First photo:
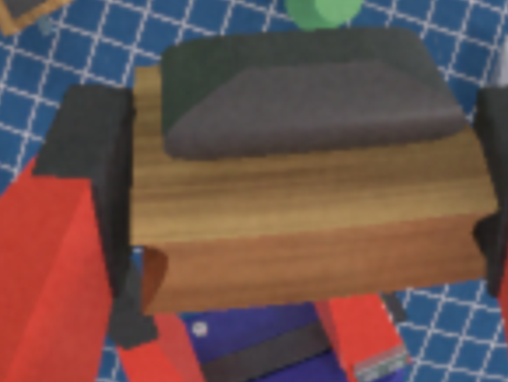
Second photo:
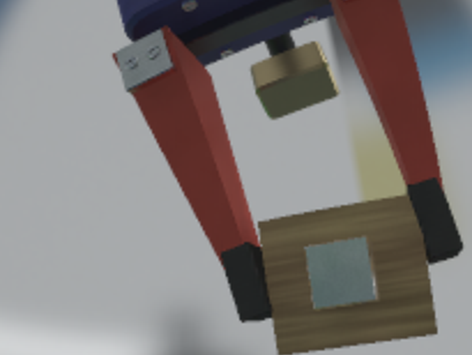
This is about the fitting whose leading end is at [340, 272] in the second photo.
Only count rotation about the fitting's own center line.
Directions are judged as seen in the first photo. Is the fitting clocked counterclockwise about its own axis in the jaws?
Yes
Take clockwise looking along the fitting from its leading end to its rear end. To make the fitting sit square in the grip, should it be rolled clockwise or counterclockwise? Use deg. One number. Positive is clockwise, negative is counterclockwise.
-9.5
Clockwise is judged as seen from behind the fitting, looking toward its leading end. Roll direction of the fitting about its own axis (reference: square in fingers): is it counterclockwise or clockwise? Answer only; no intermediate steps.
Counterclockwise
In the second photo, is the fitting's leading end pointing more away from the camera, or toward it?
Toward
